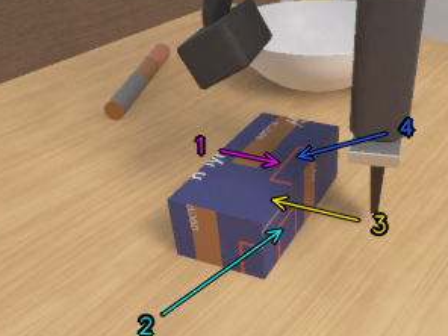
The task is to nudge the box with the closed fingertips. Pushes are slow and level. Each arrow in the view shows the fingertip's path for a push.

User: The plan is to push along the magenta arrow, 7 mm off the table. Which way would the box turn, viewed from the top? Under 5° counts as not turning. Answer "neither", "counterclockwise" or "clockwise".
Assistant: clockwise
